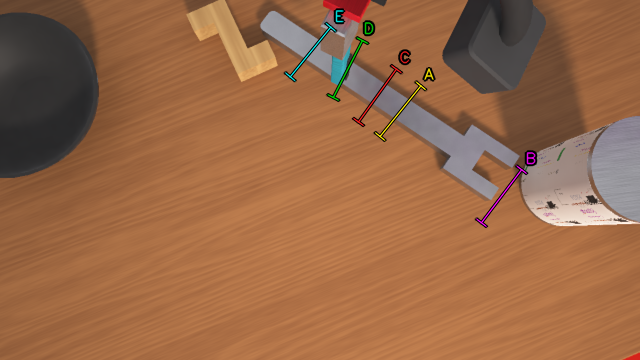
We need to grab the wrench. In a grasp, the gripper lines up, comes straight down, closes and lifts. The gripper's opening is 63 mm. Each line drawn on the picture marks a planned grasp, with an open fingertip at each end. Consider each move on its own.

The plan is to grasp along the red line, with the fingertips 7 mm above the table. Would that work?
Yes

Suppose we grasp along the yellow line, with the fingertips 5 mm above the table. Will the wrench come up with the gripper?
Yes.
